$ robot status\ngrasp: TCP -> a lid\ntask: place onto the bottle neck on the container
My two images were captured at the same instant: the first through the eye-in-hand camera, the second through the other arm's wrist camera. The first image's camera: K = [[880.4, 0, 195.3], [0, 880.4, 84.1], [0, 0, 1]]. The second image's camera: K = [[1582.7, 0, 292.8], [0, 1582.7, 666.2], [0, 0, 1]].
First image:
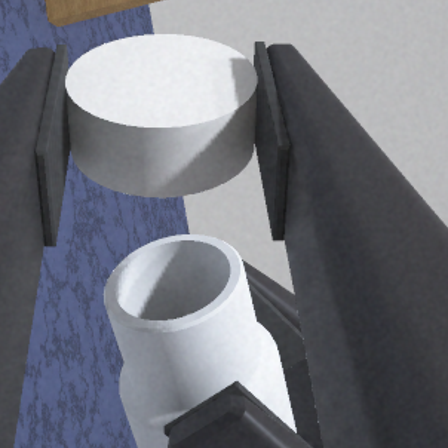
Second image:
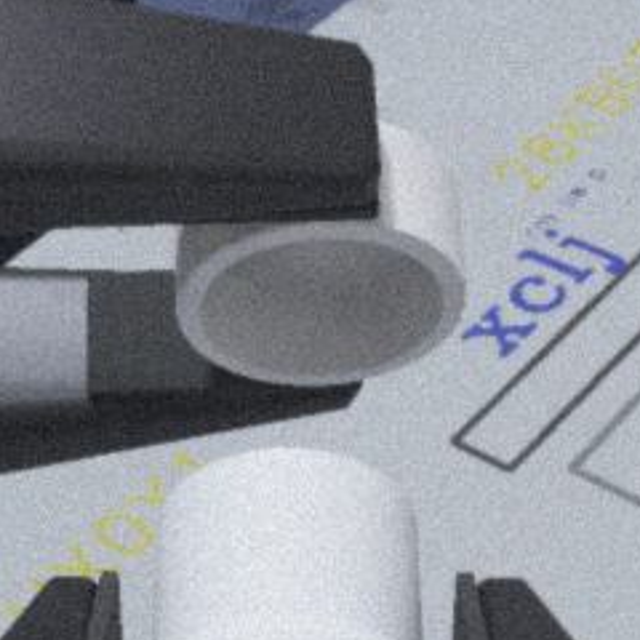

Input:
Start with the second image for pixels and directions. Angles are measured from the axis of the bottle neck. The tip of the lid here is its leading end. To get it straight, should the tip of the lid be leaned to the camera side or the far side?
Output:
Lean it 12° to the camera side.

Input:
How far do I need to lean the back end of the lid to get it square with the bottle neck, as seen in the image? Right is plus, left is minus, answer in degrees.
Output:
2°

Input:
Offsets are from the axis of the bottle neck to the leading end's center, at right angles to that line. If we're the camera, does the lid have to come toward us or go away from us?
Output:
away from us

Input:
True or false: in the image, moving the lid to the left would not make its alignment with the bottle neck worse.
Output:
True

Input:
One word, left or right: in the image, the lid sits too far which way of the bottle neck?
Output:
right

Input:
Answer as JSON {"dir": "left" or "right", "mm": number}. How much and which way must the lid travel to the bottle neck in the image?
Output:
{"dir": "left", "mm": 3.7}
